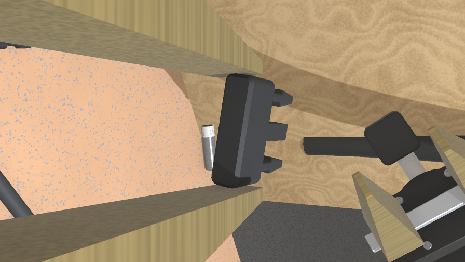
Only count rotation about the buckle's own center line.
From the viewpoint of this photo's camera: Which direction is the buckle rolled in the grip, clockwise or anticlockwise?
clockwise
